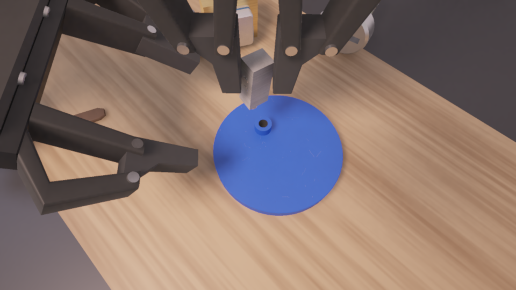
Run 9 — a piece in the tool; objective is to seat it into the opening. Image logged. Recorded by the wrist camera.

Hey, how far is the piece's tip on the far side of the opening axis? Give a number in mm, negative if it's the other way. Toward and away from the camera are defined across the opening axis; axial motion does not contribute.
-0.3
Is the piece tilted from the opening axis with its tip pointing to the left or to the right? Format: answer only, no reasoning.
Left
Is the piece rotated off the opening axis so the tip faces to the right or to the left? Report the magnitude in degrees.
4° left
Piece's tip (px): (252, 105)
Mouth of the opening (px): (263, 123)
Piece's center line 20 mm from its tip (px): (255, 83)
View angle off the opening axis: 31°
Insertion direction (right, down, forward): [-0.01, 0.44, 0.90]
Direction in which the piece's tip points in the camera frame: [-0.09, 0.44, 0.89]
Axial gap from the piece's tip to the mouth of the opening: 21.3 mm
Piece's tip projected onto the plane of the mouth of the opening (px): (252, 123)
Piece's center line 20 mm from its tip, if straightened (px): (252, 83)
